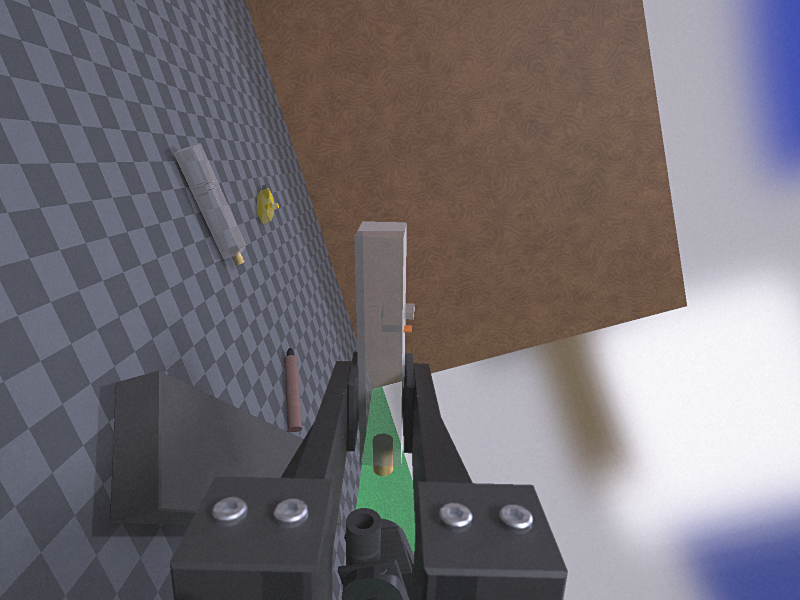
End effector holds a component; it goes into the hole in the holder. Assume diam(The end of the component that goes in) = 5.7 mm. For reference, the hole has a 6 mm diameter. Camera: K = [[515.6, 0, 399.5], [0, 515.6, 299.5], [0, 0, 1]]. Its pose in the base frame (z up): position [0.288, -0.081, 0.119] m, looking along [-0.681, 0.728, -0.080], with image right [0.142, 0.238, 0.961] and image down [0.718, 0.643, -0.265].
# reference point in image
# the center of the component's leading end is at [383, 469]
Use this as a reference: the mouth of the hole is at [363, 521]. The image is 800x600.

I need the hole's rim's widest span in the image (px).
20
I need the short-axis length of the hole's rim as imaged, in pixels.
16
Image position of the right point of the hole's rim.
[373, 521]
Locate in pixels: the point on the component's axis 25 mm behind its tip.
[382, 394]
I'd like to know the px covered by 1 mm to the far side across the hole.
2.6
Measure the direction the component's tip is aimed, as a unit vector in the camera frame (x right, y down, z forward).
[-0.01, 0.93, 0.38]
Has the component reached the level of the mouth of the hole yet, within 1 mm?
No
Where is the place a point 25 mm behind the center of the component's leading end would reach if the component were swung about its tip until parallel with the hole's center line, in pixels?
[385, 394]
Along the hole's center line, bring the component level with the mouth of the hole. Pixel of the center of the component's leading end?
[381, 523]
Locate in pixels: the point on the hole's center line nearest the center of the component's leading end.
[364, 467]
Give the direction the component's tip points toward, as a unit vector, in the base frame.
[0.41, 0.87, -0.28]
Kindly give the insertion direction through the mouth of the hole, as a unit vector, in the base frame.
[0.40, 0.86, -0.31]
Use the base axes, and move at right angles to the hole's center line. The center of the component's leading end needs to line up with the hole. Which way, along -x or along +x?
-x
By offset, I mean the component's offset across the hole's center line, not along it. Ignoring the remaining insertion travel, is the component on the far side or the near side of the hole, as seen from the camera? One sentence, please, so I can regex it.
It is on the near side.
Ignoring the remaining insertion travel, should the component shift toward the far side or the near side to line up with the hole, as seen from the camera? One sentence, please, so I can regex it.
It should shift toward the far side.
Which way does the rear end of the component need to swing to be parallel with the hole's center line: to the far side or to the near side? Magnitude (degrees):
0°
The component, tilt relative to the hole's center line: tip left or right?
Right
